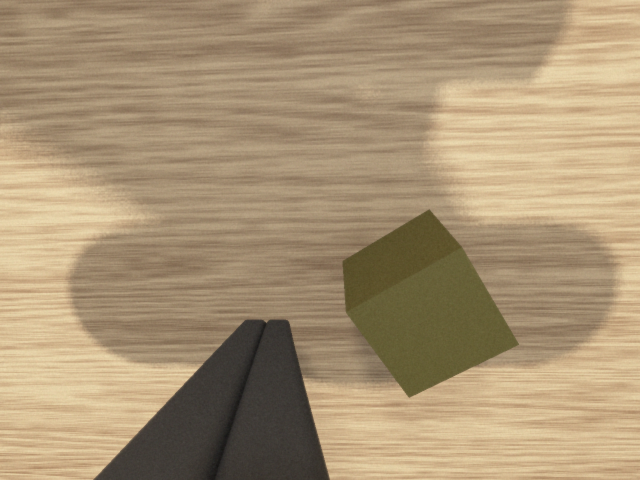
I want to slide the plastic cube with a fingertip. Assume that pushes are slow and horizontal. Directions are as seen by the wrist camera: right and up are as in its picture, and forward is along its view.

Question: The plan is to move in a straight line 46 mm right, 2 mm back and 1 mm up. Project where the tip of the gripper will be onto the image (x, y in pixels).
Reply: (423, 330)

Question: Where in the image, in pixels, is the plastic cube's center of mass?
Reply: (419, 297)

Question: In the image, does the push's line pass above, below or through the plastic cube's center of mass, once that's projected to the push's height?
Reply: Below it

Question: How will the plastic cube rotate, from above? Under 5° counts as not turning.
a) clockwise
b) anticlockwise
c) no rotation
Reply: b

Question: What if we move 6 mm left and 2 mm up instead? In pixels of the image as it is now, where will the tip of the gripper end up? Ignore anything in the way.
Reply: (246, 325)
